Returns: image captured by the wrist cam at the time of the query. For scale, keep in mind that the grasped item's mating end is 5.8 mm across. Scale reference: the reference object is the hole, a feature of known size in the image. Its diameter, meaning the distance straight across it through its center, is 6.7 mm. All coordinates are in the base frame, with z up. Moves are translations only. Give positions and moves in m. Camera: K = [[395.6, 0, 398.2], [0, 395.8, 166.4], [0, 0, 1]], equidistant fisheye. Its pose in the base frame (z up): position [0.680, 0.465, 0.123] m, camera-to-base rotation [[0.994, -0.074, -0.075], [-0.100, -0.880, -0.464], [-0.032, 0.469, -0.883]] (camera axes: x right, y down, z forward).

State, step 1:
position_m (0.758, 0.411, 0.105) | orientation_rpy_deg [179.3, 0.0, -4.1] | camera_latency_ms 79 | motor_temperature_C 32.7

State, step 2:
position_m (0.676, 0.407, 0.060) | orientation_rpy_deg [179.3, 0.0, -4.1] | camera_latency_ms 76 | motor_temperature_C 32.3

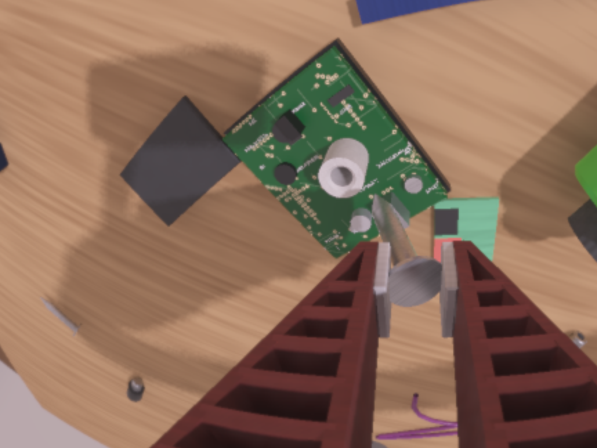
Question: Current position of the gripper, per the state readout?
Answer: (0.676, 0.407, 0.060)
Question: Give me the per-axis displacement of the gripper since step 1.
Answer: (-0.082, -0.004, -0.045)
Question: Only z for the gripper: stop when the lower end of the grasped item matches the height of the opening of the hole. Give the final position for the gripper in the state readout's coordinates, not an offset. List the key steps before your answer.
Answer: Now at (0.676, 0.407, 0.060)
Move by (0.000, 0.000, -0.007)
x: 0.676 + 0.000 = 0.676
y: 0.407 + 0.000 = 0.407
z: 0.060 - 0.007 = 0.053
Answer: (0.676, 0.407, 0.053)
